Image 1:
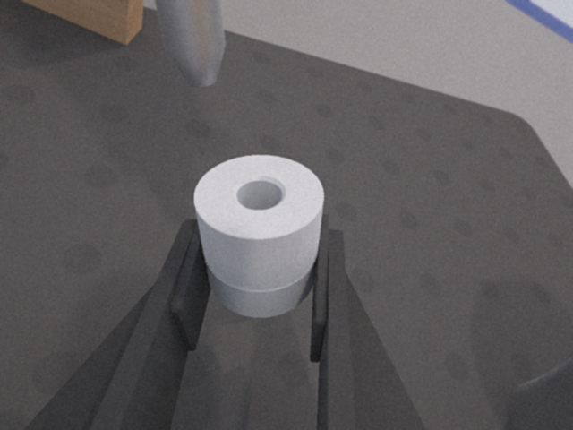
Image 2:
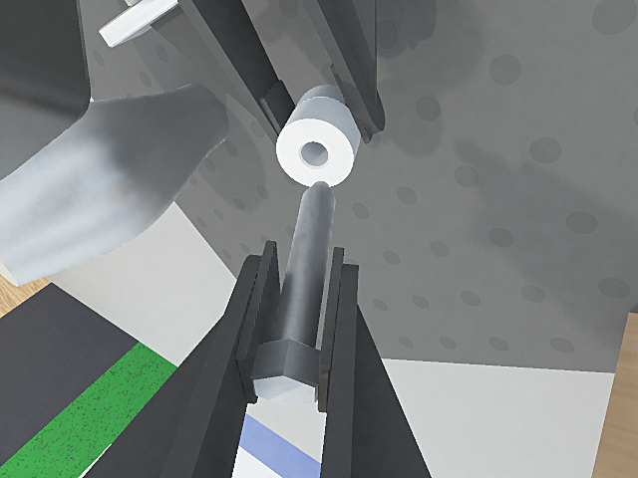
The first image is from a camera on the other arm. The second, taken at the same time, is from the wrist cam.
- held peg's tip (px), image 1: [201, 82]
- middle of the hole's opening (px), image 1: [259, 192]
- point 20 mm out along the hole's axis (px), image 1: [255, 89]
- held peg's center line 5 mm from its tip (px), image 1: [195, 46]
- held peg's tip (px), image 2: [321, 187]
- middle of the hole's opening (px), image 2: [314, 155]
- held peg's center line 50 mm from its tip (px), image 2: [289, 364]
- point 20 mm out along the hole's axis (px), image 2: [296, 194]
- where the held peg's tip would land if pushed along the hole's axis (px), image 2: [337, 145]
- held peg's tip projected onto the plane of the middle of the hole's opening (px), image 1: [216, 190]
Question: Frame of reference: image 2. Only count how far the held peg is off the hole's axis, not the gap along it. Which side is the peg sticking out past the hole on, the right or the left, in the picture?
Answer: right
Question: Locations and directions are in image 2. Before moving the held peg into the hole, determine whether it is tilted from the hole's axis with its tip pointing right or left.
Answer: left
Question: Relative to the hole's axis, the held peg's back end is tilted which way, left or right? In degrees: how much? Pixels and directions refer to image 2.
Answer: right, 7°
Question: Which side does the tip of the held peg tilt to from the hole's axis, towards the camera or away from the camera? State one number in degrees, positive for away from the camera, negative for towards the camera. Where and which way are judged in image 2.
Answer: -1
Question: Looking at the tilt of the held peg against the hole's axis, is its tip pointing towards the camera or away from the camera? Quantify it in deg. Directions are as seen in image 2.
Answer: towards, 1°
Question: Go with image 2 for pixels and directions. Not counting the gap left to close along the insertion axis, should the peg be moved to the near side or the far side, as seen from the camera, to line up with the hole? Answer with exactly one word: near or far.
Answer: far
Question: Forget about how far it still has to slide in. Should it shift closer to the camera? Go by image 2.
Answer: No
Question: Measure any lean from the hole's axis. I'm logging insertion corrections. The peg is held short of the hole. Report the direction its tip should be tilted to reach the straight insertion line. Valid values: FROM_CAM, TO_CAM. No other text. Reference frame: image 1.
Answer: FROM_CAM
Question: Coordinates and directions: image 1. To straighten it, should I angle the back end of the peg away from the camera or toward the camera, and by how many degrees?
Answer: Toward the camera, 7 degrees
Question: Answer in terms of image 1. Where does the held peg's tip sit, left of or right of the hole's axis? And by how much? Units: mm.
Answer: left, 7.9 mm
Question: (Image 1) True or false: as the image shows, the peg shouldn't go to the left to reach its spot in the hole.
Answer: True
